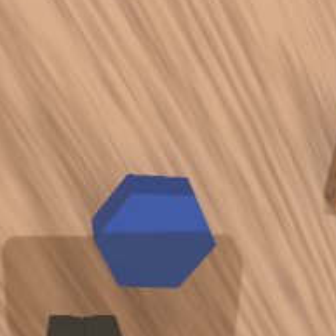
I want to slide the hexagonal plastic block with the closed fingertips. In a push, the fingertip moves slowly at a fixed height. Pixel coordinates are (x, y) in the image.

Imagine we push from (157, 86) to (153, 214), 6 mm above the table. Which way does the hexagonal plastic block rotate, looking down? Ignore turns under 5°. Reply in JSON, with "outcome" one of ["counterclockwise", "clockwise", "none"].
{"outcome": "none"}
